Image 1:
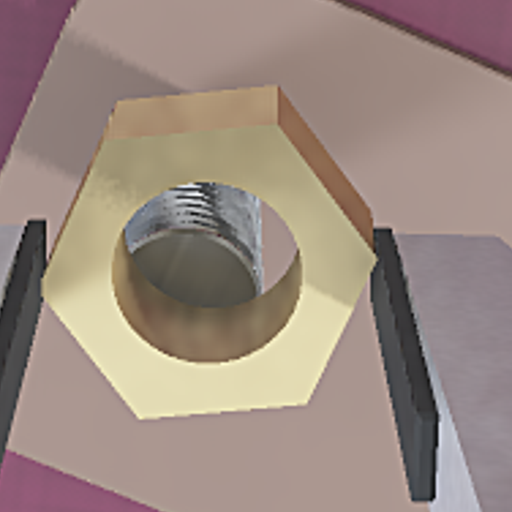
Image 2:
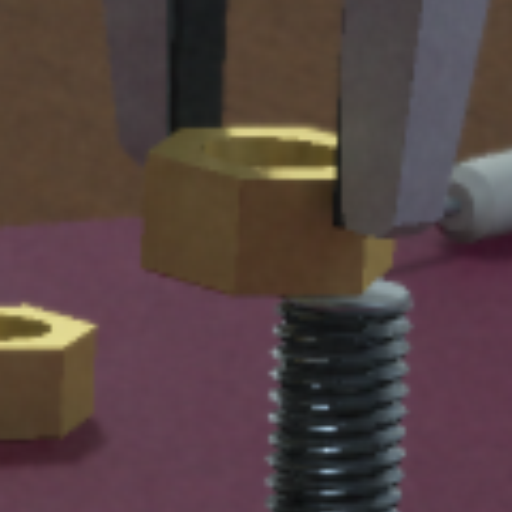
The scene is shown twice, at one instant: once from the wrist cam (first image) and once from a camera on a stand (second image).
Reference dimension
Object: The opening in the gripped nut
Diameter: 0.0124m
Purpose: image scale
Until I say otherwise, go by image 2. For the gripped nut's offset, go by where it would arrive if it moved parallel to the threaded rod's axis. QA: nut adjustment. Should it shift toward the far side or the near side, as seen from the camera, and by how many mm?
Far side, 3 mm
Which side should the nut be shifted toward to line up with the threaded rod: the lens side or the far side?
the far side
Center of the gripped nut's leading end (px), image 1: [212, 224]
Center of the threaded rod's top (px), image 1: [182, 305]
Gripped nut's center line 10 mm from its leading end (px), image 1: [206, 273]
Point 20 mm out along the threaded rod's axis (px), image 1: [176, 422]
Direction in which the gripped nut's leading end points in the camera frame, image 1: [0.02, -0.23, 0.97]
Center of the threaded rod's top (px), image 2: [344, 289]
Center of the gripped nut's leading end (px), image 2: [267, 269]
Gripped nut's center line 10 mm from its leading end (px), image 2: [274, 155]
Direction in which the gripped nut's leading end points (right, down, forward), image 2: [-0.09, 0.97, 0.23]
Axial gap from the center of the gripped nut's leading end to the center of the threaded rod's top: 0.2 cm
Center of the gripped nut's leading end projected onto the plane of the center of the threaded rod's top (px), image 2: [266, 292]
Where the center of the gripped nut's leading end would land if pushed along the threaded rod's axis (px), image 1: [212, 215]
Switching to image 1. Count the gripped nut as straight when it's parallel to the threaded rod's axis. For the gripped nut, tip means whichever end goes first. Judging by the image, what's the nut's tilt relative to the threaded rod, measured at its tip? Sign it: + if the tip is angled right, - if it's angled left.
1.8°
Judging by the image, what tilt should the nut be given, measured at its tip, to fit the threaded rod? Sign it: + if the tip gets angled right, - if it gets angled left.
-1.8°
